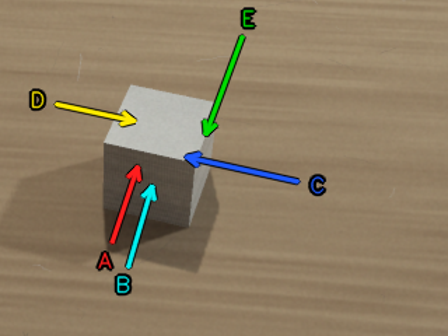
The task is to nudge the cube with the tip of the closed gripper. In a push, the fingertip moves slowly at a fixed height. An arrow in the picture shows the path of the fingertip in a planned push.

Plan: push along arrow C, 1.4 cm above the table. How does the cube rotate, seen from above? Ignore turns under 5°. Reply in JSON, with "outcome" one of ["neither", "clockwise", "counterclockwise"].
{"outcome": "neither"}
